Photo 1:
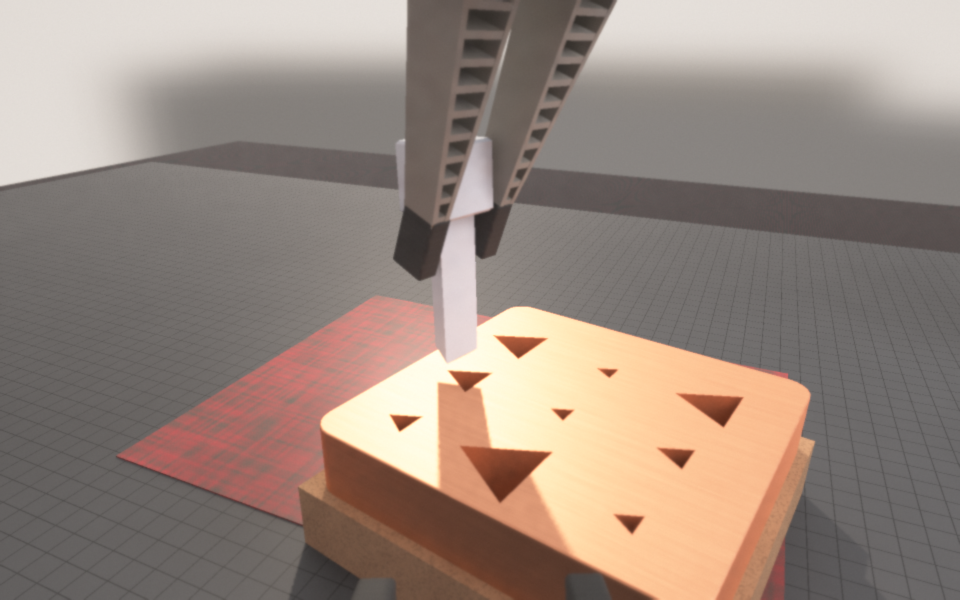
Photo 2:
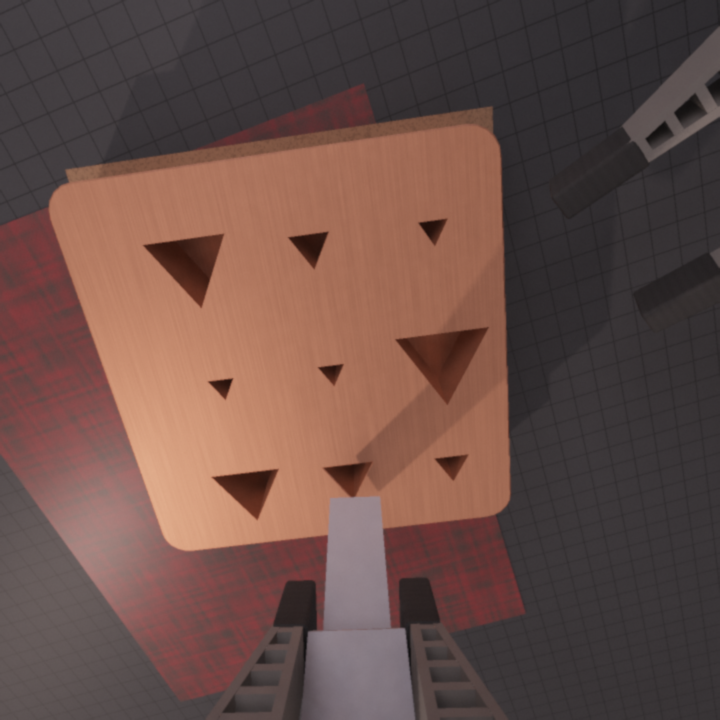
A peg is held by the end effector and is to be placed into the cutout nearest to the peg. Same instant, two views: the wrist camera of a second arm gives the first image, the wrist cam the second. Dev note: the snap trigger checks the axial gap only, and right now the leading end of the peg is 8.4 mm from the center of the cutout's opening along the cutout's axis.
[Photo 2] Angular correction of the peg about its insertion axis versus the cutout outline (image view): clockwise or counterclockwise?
counterclockwise
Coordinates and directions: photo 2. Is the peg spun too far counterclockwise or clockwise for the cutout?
Clockwise
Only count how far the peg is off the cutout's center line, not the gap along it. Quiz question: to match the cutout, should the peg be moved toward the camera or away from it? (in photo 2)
Toward it
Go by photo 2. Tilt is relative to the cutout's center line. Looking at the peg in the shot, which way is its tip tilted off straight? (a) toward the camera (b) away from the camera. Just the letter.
a
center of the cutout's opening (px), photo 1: [468, 377]
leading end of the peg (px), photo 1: [453, 354]
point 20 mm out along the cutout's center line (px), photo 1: [468, 330]
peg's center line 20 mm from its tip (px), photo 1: [451, 305]
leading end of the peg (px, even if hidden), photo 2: [355, 506]
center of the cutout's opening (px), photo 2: [349, 477]
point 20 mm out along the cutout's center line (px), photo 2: [349, 514]
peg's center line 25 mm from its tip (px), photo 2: [356, 563]
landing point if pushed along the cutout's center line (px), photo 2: [355, 491]
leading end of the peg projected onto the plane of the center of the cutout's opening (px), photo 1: [453, 374]
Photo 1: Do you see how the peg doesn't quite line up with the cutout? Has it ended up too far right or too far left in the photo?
It's ended up too far left.
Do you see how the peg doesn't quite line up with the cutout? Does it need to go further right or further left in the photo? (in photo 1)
It needs to go further right.
